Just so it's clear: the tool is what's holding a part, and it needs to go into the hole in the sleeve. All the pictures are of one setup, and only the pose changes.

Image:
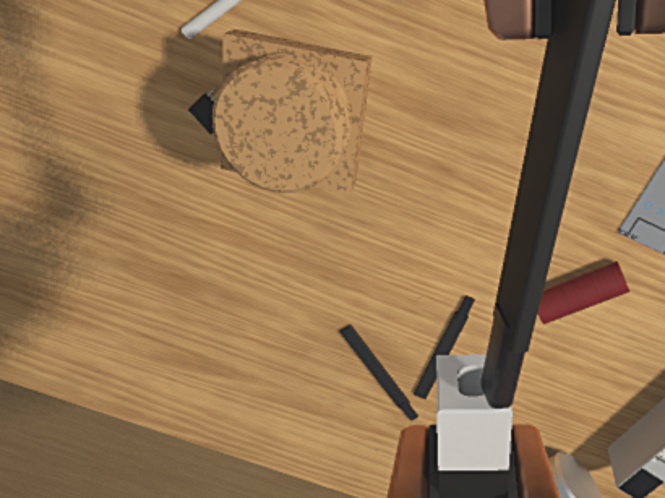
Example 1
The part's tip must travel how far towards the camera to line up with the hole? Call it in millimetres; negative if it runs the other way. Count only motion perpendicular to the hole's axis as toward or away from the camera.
-5
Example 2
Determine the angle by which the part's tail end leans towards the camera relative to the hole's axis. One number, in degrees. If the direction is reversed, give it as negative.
1.2
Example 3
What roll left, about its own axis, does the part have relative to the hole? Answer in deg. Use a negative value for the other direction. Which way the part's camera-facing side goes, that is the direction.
-12.7
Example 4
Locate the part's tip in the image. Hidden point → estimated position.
(496, 394)
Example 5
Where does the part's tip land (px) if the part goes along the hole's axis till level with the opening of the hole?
(495, 403)
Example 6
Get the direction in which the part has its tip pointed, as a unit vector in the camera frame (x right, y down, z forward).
[-0.09, 0.79, 0.61]
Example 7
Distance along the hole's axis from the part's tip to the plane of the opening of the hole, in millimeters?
2 mm

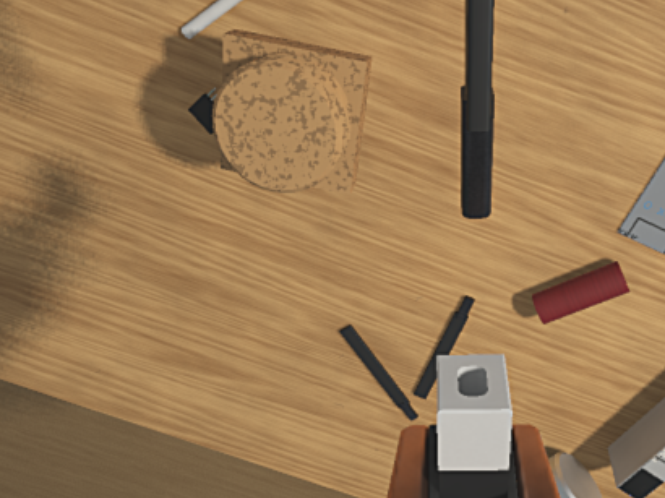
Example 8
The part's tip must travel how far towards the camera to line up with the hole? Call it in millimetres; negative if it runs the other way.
0
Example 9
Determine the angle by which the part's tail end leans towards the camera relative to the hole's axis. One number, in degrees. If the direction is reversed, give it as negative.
0.0
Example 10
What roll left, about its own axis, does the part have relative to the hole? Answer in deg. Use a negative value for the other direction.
0.0
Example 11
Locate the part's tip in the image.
(475, 207)
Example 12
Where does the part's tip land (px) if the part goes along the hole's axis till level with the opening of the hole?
(472, 380)
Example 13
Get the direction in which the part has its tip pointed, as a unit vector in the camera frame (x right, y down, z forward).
[0.03, 0.81, 0.59]
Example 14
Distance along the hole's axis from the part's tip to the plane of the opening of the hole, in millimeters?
29 mm

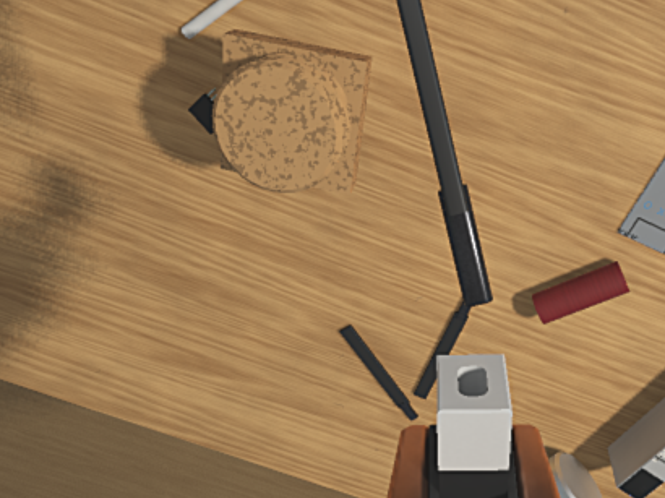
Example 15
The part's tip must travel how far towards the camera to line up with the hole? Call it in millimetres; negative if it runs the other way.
-6
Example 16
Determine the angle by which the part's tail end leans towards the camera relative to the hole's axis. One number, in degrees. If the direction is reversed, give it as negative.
-22.8
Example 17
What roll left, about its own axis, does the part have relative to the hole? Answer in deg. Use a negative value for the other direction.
-1.2
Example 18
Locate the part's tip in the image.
(478, 300)
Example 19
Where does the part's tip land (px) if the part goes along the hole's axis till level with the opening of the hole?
(476, 409)
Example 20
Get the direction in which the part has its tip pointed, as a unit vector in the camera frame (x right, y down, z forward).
[0.24, 0.95, 0.21]
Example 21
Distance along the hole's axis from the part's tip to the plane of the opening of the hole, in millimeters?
19 mm

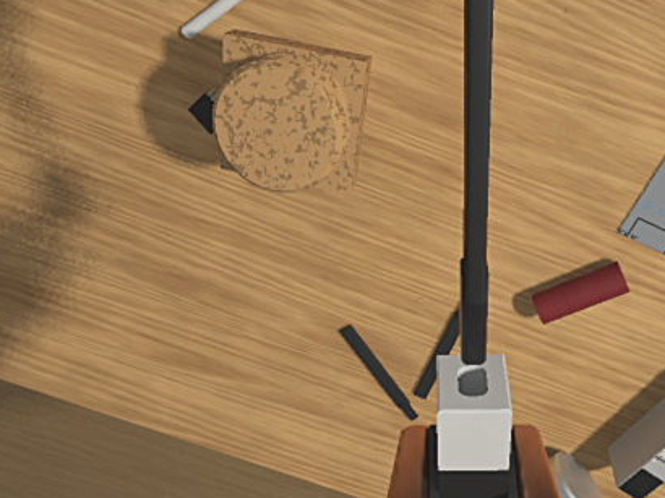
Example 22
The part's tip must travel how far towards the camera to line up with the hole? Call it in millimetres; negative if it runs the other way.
0
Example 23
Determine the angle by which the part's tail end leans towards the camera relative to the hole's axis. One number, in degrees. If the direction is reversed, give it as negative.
0.2
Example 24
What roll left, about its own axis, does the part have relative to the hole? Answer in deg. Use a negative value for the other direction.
0.0
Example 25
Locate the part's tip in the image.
(473, 352)
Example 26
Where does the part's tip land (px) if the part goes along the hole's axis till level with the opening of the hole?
(472, 381)
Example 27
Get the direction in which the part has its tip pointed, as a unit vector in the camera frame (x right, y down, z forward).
[0.03, 0.81, 0.59]
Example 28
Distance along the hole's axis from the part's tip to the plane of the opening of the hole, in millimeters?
6 mm

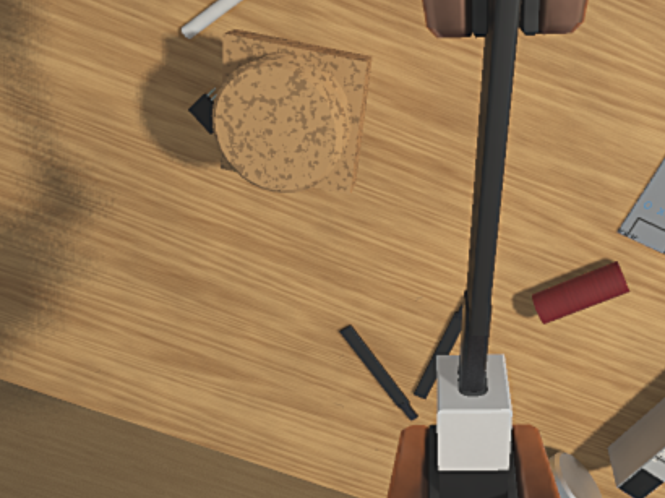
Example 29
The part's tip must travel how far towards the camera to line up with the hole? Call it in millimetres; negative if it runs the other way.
0
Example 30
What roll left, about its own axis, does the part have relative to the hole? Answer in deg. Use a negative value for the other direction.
-1.6
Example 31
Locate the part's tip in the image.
(471, 379)
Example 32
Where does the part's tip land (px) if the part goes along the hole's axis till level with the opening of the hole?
(471, 380)
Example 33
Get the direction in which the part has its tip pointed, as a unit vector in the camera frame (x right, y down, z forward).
[-0.02, 0.81, 0.59]
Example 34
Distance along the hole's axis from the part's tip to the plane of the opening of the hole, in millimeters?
0 mm

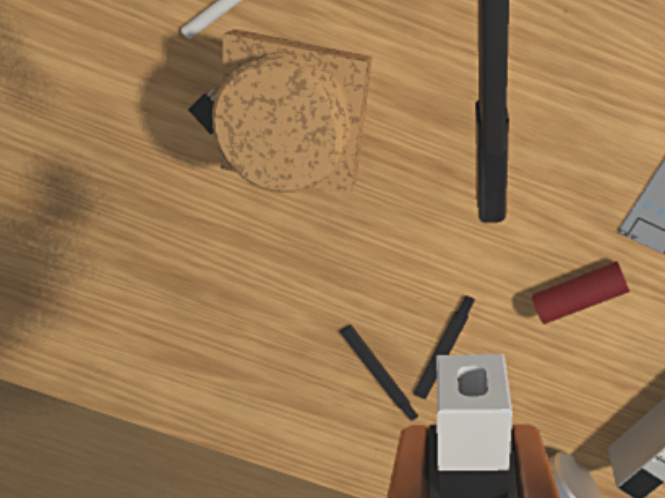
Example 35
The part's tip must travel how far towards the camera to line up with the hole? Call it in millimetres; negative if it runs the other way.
4
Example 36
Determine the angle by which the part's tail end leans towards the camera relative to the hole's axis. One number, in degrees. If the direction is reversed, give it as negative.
13.1
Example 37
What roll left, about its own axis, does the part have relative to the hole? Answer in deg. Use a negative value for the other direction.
-0.5
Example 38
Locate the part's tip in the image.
(491, 208)
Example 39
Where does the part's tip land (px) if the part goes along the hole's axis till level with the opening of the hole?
(486, 364)
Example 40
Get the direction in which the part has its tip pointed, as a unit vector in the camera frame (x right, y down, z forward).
[0.07, 0.65, 0.75]
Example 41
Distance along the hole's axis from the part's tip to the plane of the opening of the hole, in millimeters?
27 mm

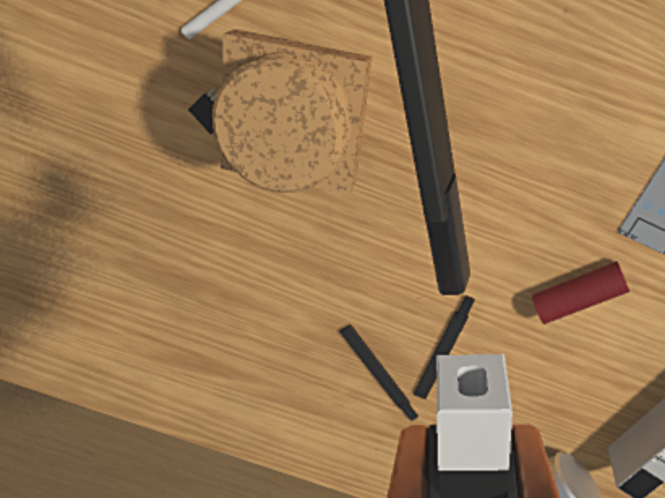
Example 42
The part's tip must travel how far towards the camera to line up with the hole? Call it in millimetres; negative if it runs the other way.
-1
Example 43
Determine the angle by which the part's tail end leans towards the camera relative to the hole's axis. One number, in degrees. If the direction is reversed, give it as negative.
-0.1
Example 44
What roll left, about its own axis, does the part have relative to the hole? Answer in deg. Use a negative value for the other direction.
12.7
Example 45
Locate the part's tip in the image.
(455, 283)
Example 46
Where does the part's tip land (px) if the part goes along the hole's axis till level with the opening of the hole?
(455, 386)
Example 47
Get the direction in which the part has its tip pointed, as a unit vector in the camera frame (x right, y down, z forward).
[0.17, 0.80, 0.57]
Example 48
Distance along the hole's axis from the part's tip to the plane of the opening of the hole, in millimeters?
19 mm

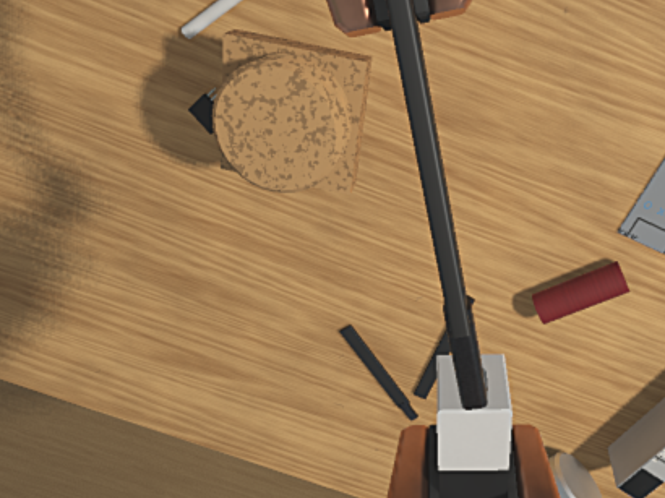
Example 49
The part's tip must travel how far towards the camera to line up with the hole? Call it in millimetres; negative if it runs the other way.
-7
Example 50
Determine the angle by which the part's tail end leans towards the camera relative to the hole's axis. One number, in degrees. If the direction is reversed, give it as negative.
-13.0
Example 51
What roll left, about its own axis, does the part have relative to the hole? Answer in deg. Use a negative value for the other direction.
0.0
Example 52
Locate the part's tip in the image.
(474, 398)
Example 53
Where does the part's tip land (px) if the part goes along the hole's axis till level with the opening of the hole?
(474, 415)
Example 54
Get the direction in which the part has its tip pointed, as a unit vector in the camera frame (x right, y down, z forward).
[0.19, 0.91, 0.37]
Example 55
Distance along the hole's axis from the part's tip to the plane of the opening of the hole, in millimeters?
3 mm
